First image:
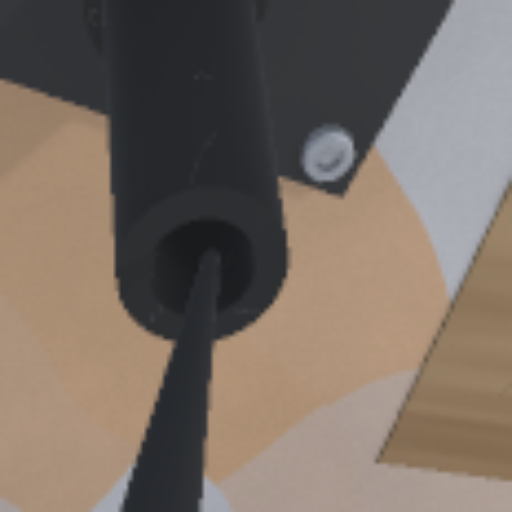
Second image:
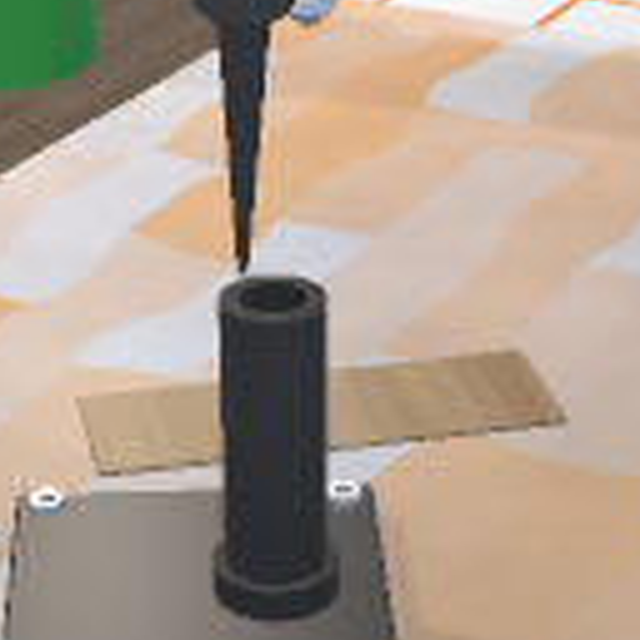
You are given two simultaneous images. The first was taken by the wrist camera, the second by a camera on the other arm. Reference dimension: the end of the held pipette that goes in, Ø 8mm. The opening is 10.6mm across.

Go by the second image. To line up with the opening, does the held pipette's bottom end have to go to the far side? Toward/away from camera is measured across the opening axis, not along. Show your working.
The second image: leading end at [242, 272], opening at [273, 297]
The first image: leading end at [211, 257], opening at [201, 269]
Let g be the gap along the axis, d the offset away from the second image's camera, and s the offset to the right in the second image
s ≈ -4.6 mm
In the second image it looks 3.9 mm out along the axis: 0.9 g + 0.44 d = 3.9
In the first image it looks 1.0 mm across the axis (right is positive): 0.85 d - 0.53 s = 1.0
Solving: g = 5.2 mm, d = -1.7 mm
Answer: yes

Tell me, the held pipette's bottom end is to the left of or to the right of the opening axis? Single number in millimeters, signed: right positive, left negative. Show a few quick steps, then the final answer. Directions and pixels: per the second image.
Leading end at [242, 272], opening at [273, 297]
Gap along the axis ≈ 5.2 mm
Pushed straight in, it lands at [243, 303]
Its miss has a component of 29.9 px left
Scale that way ≈ 6.52 px/mm
Offset = 29.9 / 6.52 = 4.6 mm
Answer: -4.6

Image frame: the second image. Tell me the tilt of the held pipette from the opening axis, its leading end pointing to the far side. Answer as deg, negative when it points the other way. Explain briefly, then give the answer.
If it were straight, the held pipette would be seen about 64° from end-on
It's seen about 54° from end-on
Its back end leans 64 - 54 = 10° to the near side, so its leading end points to the far side
Answer: 10
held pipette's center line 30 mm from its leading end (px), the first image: [169, 467]
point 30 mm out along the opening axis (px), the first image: [222, 486]
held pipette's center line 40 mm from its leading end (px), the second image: [243, 48]
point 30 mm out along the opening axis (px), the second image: [270, 117]
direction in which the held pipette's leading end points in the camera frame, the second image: [0.01, 0.79, 0.61]
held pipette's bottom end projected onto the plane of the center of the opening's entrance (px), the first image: [207, 222]

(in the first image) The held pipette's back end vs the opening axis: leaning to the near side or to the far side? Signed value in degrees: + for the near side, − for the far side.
5

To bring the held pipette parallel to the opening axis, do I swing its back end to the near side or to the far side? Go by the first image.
far side

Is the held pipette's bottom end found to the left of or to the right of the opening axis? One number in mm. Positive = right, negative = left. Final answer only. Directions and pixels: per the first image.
1.0

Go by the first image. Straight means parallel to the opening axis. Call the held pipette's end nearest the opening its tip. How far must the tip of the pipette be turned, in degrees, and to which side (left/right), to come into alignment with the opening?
10 degrees, left

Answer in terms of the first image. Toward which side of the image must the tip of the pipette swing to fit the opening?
Left
